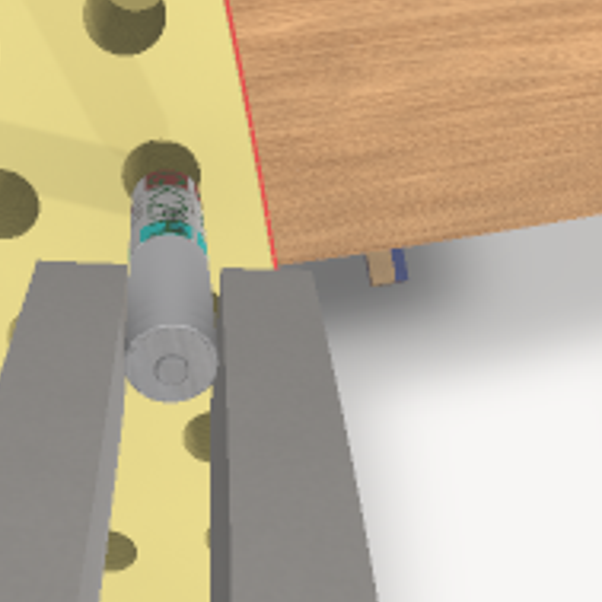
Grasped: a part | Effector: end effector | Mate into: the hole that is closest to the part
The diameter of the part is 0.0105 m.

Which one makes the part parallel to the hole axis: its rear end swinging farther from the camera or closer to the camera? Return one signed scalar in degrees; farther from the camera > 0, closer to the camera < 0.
0
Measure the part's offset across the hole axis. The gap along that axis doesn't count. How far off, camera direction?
2.7 mm too far from the camera.
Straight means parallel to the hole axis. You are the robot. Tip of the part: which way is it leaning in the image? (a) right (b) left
b
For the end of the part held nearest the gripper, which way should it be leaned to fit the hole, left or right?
left
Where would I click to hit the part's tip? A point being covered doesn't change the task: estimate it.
[166, 200]
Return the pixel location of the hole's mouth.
[161, 176]
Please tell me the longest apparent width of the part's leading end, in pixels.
67
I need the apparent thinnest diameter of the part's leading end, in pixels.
60
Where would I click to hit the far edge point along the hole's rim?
[158, 212]
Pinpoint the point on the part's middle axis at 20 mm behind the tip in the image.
[168, 263]
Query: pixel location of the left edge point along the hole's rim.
[121, 173]
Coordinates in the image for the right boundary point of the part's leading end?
[199, 202]
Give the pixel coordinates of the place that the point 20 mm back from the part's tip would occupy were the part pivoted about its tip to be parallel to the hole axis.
[162, 263]
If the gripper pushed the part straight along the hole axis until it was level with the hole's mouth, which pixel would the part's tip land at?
[166, 193]
